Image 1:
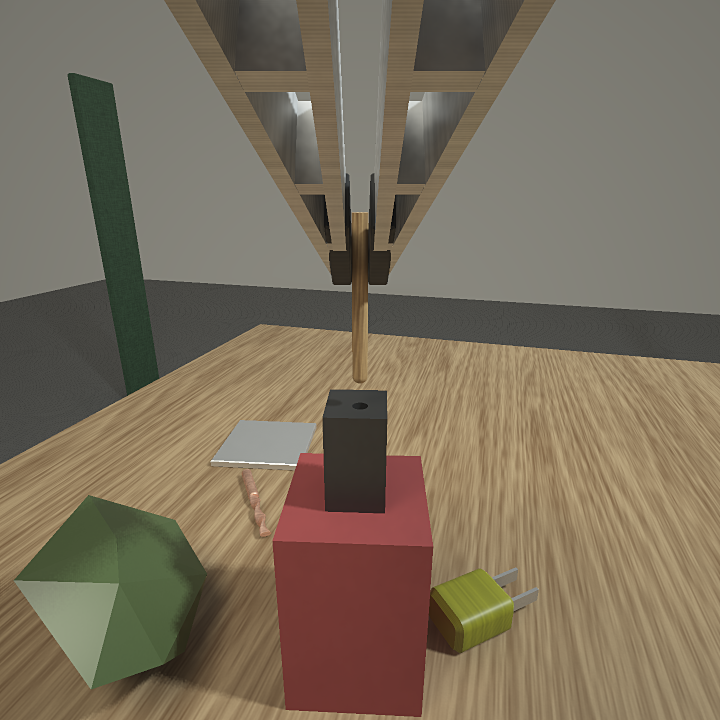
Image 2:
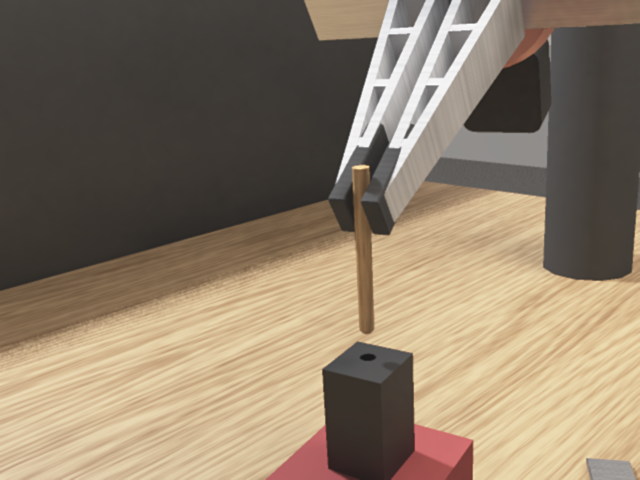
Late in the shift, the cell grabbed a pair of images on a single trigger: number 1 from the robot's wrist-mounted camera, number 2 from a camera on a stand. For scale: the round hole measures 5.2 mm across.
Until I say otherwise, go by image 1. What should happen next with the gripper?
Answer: It's lined up and straight, so push it straight in.
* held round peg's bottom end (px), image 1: (359, 382)
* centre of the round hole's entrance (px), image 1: (360, 406)
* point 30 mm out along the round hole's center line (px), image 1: (360, 316)
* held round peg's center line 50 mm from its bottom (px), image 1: (359, 219)
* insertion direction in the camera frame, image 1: [0.00, 0.94, 0.34]
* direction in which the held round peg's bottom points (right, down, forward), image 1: [0.00, 0.94, 0.34]
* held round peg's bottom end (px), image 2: (367, 333)
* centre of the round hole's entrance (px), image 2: (368, 357)
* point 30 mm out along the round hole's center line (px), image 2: (364, 266)
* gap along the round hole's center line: 8.1 mm
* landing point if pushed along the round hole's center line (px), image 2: (368, 357)
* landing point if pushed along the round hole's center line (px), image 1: (359, 405)
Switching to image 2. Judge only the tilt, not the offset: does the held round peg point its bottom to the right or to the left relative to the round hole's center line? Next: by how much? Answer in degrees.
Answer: 0°
